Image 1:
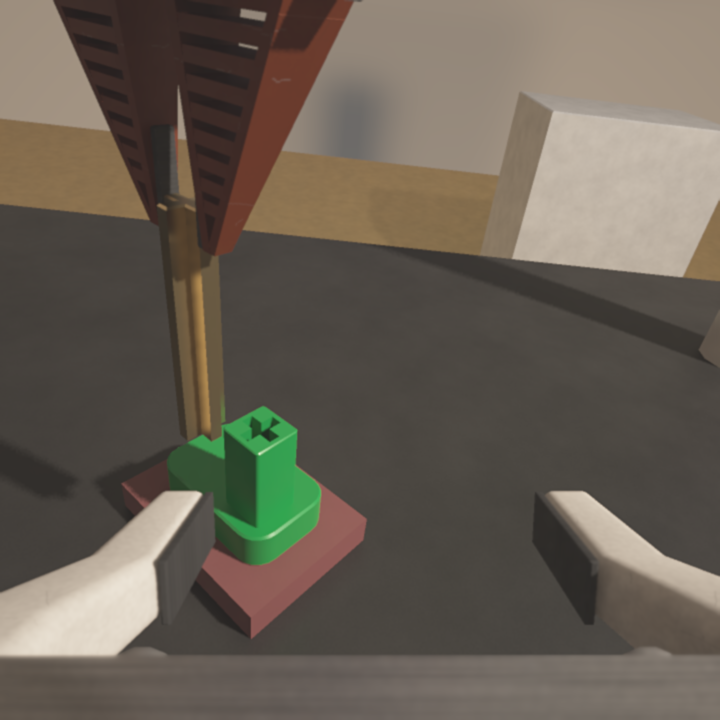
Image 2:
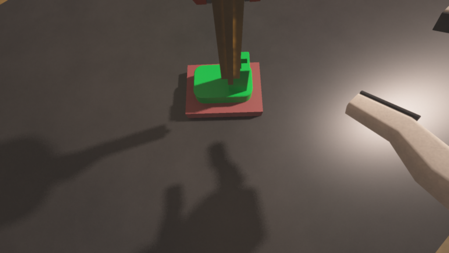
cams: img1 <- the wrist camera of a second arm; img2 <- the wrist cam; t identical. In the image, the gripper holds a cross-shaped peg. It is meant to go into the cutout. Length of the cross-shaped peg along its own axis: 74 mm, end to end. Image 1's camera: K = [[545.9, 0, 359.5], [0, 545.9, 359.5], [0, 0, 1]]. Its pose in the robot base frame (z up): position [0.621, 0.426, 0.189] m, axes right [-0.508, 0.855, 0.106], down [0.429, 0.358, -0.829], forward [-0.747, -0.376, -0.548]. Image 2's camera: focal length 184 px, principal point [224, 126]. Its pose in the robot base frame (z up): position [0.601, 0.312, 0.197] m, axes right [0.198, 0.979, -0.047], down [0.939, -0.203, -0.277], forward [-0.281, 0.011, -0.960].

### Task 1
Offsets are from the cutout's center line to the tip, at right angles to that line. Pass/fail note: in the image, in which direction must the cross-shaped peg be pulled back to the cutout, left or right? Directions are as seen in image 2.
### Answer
Right

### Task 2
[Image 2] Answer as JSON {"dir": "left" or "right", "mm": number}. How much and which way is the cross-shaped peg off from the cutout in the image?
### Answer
{"dir": "left", "mm": 6}

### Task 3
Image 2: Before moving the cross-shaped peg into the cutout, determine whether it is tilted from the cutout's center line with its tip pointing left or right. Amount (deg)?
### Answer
0°

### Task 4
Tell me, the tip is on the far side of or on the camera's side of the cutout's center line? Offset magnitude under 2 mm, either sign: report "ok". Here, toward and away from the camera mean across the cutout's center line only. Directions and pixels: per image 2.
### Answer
Camera's side
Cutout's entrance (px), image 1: [260, 428]
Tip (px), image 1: [203, 429]
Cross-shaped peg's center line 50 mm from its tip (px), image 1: [193, 287]
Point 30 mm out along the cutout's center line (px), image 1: [261, 355]
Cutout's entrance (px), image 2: [238, 61]
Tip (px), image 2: [230, 76]
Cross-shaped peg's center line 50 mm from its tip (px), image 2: [228, 25]
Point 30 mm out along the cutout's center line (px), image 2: [239, 33]
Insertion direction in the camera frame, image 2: [0.05, 0.28, 0.96]
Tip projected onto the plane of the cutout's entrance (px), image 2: [230, 80]
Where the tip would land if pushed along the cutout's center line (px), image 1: [204, 441]
